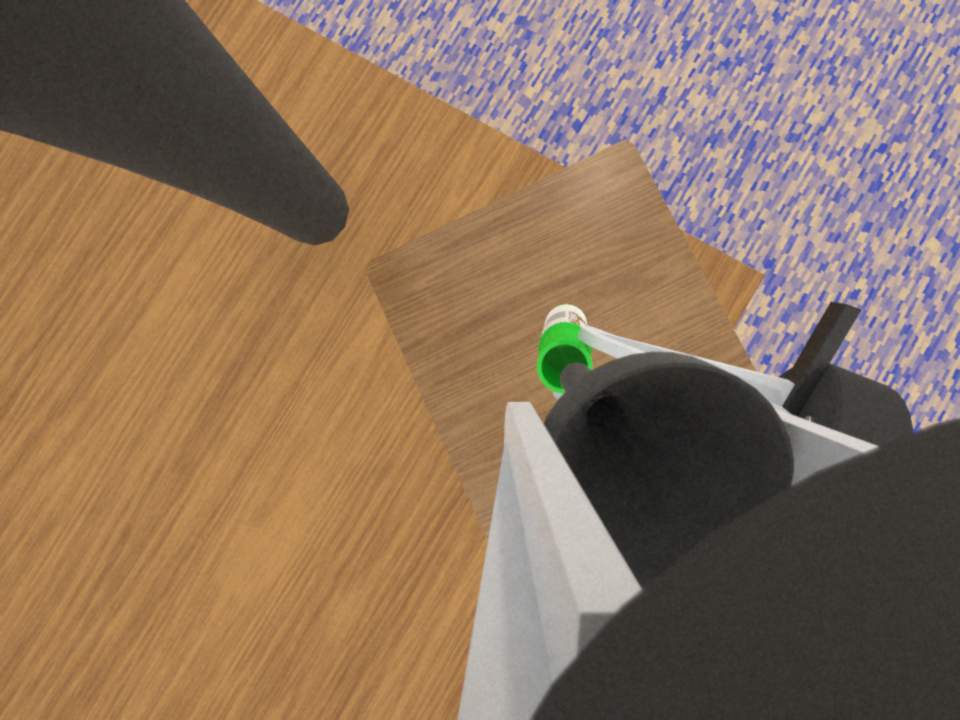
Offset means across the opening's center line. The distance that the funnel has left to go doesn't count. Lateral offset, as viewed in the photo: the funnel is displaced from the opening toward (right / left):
Right

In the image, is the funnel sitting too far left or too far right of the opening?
Right

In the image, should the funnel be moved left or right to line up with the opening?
Left

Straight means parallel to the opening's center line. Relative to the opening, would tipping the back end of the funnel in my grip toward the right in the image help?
No

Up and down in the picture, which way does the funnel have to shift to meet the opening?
Down
